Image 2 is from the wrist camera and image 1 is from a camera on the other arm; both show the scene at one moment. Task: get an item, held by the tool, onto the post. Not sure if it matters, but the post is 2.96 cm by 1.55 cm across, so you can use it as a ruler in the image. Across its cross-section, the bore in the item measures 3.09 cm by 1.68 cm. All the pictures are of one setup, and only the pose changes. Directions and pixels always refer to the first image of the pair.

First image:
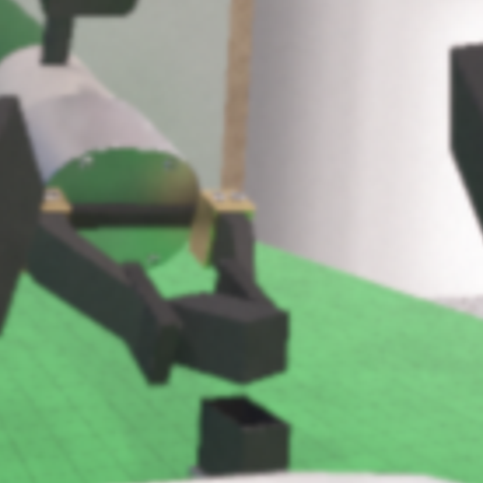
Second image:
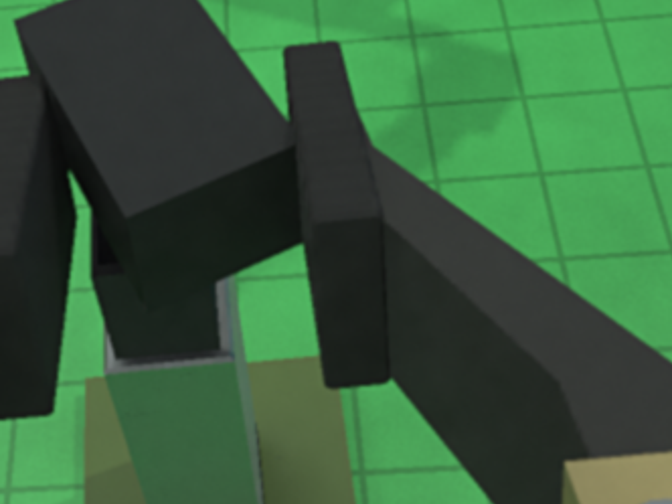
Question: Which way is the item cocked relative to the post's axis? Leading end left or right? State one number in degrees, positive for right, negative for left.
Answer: 0

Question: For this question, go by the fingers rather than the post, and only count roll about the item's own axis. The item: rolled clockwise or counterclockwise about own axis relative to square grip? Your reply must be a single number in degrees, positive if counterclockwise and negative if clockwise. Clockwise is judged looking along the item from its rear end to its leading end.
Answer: 23

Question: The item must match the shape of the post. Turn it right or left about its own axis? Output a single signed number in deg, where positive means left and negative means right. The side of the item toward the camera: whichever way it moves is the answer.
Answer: 23

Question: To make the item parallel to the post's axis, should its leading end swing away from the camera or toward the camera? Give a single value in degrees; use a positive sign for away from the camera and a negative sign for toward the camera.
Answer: -1

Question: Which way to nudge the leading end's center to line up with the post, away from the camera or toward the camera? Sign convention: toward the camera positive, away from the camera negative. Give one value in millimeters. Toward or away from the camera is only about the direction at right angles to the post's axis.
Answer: 5.7
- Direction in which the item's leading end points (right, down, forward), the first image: [-0.05, 1.00, 0.05]

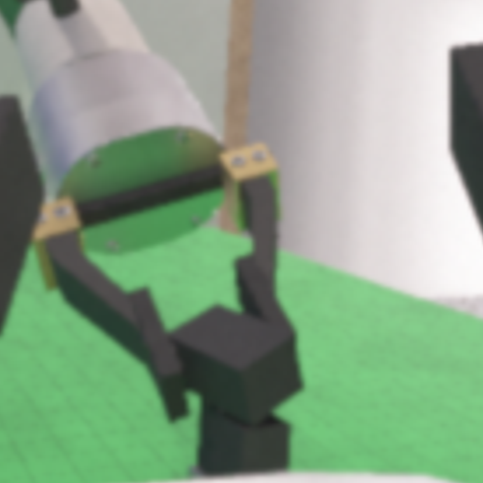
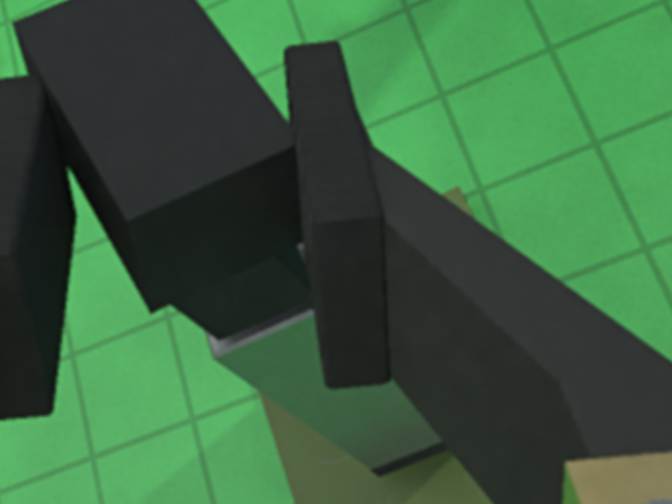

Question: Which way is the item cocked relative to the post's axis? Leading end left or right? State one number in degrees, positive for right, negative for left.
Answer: 13

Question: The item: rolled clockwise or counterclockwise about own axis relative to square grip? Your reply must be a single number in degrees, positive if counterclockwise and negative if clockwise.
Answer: 23

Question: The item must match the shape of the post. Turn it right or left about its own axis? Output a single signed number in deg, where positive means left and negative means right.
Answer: 13

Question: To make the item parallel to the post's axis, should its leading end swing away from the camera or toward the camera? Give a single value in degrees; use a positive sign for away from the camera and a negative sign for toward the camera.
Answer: -17

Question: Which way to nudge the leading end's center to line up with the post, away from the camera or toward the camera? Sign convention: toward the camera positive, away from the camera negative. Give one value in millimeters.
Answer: 2.9
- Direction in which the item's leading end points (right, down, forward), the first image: [0.18, 0.93, 0.32]

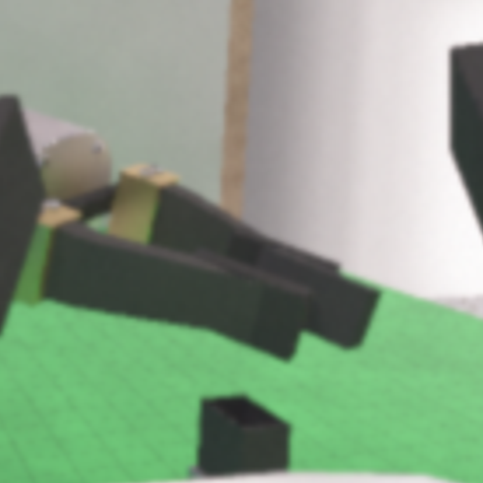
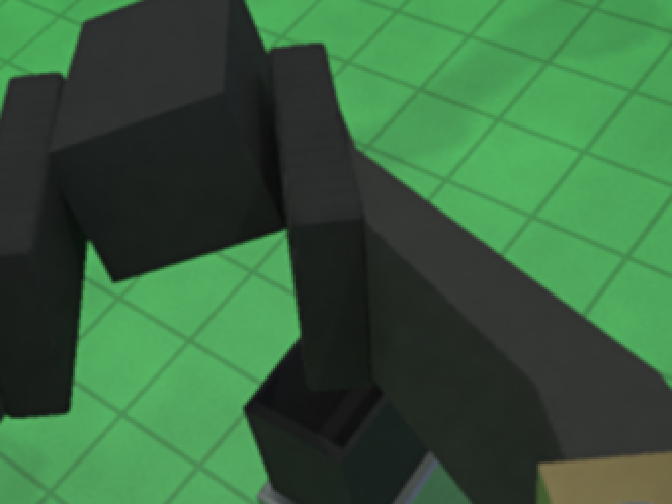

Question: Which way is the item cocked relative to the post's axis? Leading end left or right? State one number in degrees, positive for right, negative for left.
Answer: -18

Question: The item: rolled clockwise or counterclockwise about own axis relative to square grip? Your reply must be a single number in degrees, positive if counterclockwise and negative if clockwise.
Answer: -3

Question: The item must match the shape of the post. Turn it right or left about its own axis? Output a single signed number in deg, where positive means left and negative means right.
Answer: 41

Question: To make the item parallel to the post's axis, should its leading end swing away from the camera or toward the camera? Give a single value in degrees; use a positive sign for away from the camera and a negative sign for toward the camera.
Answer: 4

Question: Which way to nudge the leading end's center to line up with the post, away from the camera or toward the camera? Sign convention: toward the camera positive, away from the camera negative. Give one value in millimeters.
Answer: 9.7
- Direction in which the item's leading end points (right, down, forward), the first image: [-0.36, 0.93, -0.02]

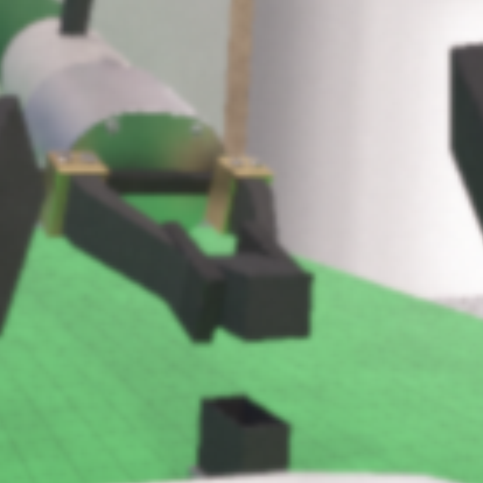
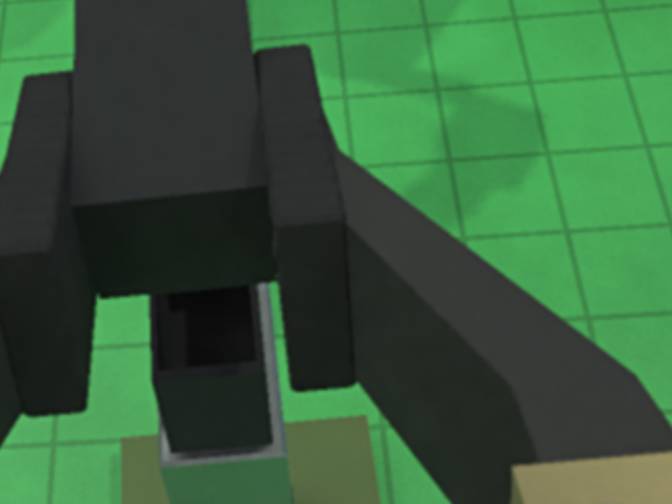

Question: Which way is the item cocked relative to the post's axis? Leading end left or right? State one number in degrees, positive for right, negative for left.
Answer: 0

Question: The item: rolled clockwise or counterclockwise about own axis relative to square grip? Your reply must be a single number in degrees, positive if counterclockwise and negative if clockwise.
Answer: 0

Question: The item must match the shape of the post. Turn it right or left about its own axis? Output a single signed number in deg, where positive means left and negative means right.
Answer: 0

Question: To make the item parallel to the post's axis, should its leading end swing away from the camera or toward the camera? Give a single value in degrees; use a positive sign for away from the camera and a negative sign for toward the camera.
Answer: 0

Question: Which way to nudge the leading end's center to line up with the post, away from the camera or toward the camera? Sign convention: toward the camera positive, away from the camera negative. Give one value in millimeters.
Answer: 0.0
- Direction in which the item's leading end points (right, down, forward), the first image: [-0.05, 1.00, 0.04]

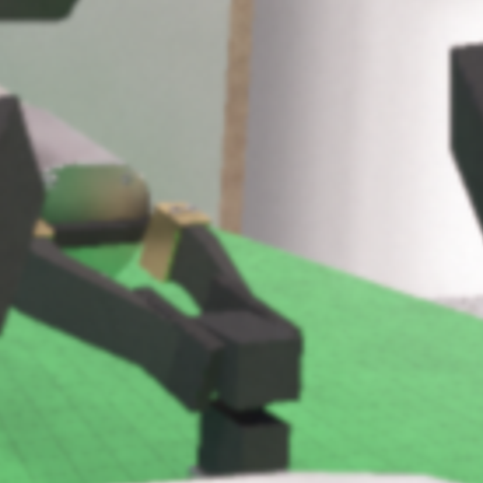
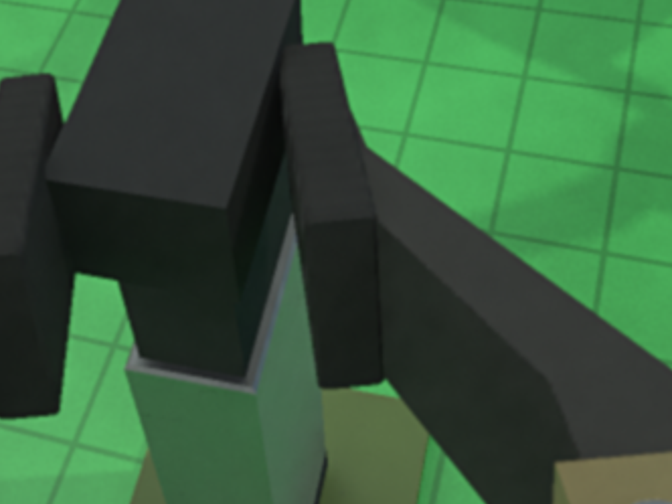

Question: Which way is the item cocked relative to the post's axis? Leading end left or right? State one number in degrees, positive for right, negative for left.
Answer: 1

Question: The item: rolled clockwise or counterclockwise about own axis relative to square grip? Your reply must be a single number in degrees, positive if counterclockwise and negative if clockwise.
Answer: -19

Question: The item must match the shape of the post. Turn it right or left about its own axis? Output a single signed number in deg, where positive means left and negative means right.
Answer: 0

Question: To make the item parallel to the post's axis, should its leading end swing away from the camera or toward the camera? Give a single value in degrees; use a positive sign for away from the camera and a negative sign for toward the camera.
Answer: 0

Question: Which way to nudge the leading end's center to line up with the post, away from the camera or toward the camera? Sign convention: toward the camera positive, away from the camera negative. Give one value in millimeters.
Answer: 2.1
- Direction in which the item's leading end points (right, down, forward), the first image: [-0.05, 1.00, 0.04]
